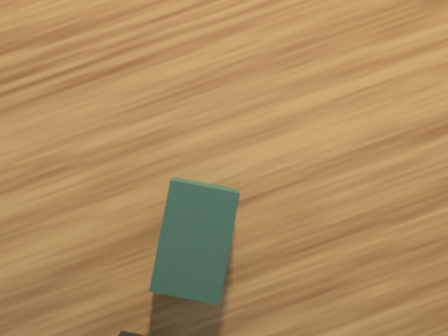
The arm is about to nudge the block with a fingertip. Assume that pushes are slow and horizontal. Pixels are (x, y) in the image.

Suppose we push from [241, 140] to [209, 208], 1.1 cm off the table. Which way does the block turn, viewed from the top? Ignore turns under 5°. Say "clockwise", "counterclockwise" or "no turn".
no turn
